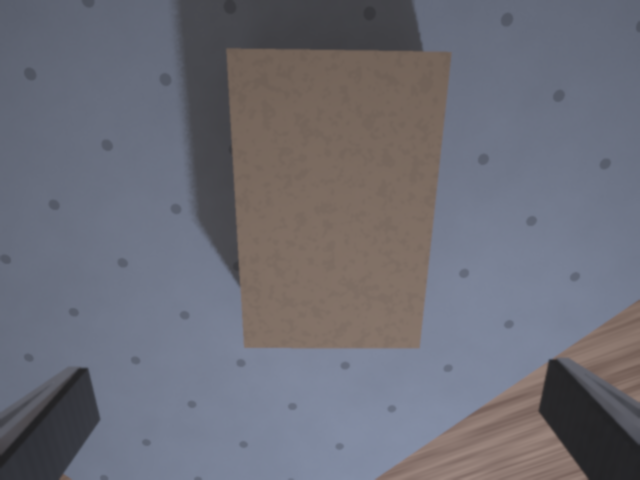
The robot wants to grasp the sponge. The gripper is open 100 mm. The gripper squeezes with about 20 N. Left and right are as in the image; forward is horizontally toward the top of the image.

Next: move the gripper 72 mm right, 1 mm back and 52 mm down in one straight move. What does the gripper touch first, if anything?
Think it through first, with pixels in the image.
Path of the gripper's tip: [319, 389] to [521, 289]
Height above the table: 90 mm to 39 mm
Nothing is in the way.
Answer: Nothing
